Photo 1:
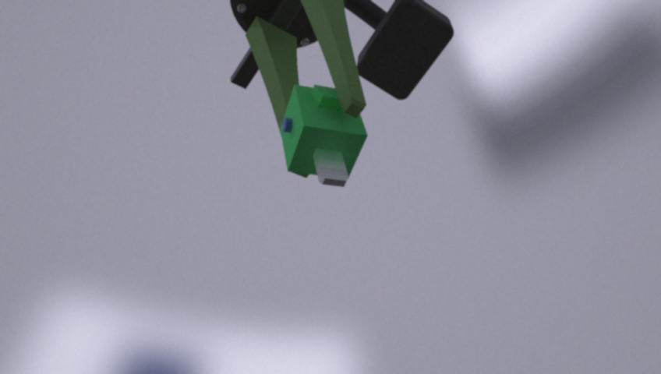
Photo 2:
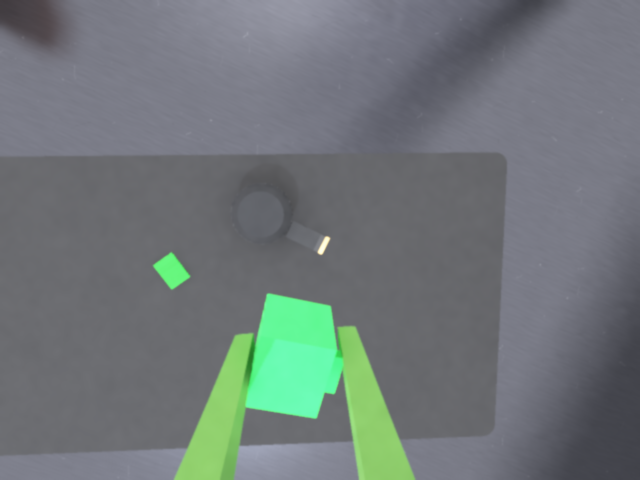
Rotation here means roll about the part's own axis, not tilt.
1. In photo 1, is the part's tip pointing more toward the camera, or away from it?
toward
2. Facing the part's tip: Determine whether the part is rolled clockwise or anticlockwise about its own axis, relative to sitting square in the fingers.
anticlockwise
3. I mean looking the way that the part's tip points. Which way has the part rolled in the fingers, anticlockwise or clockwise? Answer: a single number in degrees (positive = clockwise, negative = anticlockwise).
17
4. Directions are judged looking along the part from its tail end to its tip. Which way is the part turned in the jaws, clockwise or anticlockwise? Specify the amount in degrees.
17° clockwise
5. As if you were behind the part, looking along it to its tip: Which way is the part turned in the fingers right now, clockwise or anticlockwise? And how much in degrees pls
17° clockwise
